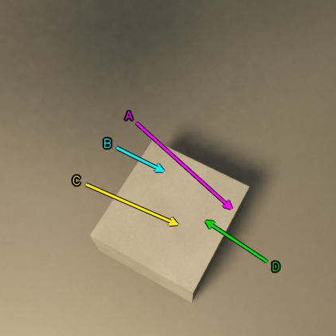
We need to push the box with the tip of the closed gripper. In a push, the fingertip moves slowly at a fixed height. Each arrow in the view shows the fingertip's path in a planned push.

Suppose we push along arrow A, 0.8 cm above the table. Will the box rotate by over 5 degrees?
Yes
